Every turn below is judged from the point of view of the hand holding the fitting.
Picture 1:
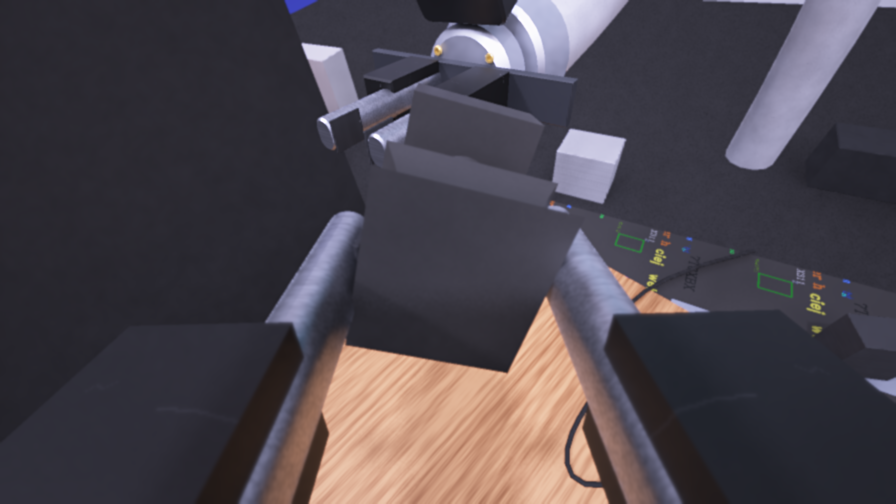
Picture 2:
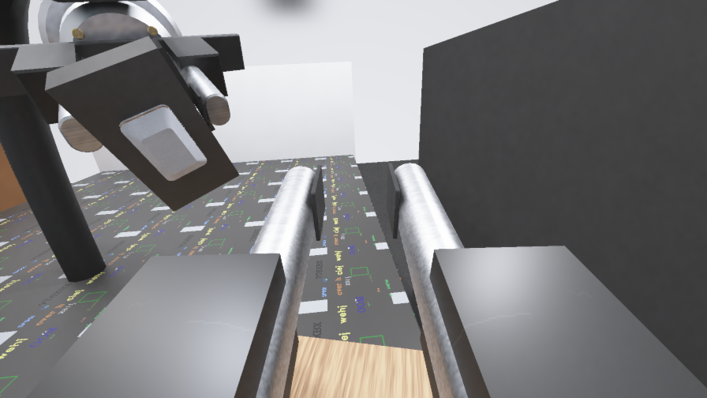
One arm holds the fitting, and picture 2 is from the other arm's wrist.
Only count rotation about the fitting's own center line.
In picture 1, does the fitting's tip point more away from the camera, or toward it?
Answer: Away
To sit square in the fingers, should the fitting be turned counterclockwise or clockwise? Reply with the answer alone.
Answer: Counterclockwise
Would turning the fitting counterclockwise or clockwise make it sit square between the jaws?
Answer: Counterclockwise
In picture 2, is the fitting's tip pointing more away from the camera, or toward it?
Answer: Toward
